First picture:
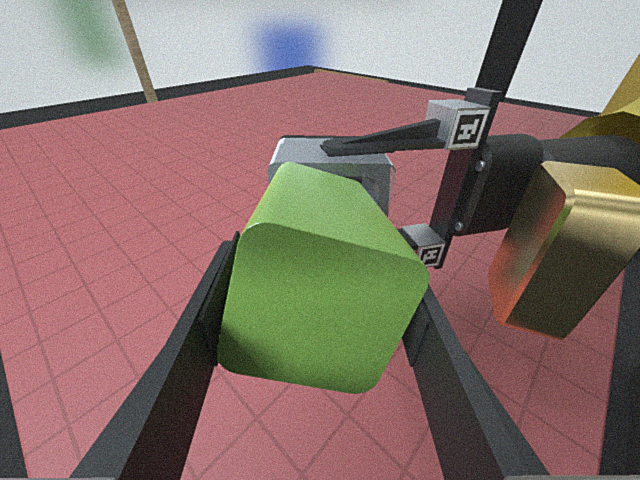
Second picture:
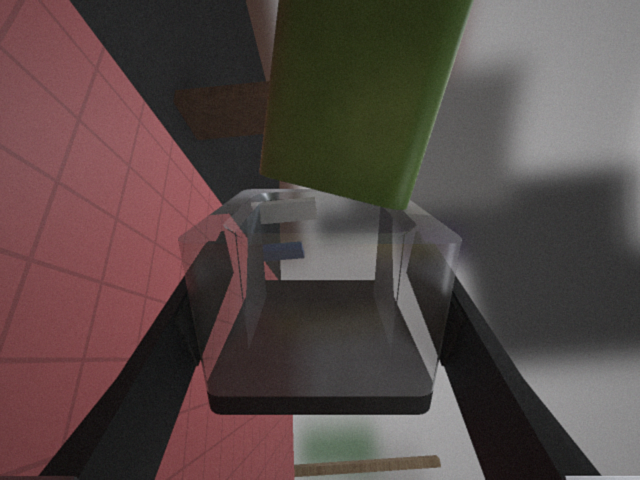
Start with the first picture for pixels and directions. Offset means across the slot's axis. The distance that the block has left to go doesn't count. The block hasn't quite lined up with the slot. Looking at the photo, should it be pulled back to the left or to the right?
It should be pulled back to the right.

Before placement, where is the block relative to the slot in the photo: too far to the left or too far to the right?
It's too far to the left.

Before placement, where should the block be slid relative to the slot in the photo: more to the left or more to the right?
It should be slid more to the right.

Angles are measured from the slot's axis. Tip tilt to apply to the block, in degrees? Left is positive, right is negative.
-2°

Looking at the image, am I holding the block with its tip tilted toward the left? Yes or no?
Yes

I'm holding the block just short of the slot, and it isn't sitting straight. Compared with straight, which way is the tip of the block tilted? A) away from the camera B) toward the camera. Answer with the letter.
A

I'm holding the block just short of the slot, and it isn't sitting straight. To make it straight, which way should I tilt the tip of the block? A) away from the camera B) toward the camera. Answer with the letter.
B

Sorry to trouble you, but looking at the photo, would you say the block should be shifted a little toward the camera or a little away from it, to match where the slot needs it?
away

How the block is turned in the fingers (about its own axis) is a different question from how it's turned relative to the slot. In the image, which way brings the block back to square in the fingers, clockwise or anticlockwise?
anticlockwise

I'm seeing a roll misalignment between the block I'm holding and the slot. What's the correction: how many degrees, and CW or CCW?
16° CCW
